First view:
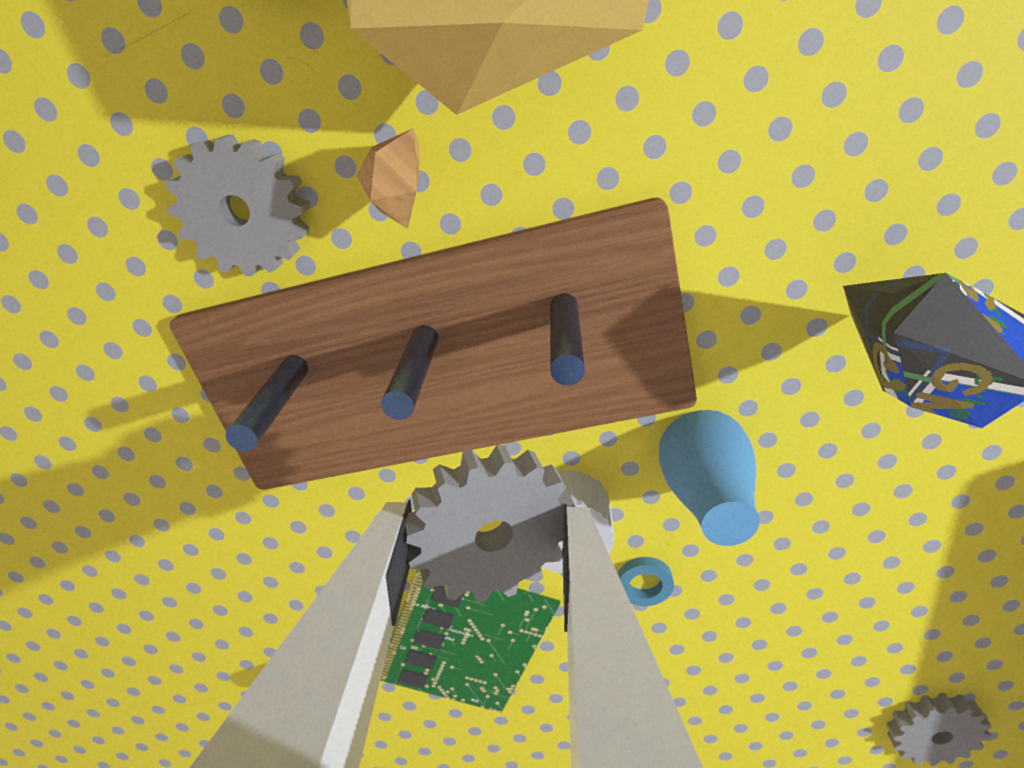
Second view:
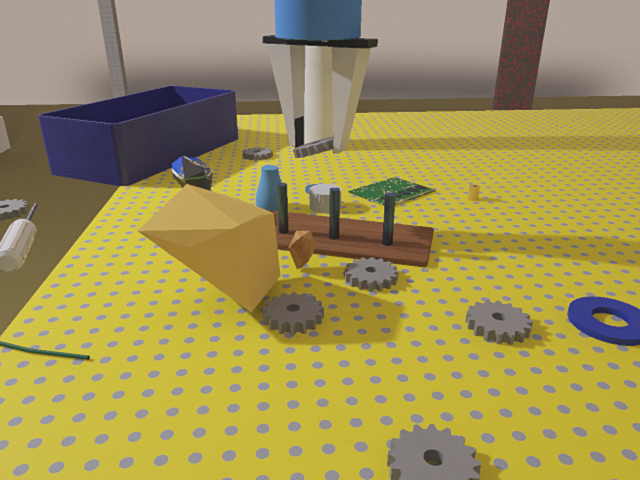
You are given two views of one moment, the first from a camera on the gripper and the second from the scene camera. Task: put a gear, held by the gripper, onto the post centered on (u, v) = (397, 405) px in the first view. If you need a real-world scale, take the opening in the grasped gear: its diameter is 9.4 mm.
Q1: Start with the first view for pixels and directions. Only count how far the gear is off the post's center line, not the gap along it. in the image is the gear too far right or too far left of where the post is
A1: too far right
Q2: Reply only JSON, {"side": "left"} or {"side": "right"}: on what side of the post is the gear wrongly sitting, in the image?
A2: {"side": "right"}
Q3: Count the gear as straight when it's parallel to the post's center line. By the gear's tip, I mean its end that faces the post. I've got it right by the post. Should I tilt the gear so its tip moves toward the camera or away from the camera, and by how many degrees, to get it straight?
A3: Tip toward the camera, 5°
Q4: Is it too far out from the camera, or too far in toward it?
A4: Too far out from the camera, 9.2 mm.
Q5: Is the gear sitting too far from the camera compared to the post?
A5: Yes
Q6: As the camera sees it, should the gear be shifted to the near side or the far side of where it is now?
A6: the near side
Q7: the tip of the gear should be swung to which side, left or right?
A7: right
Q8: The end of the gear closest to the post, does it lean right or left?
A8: It leans left.
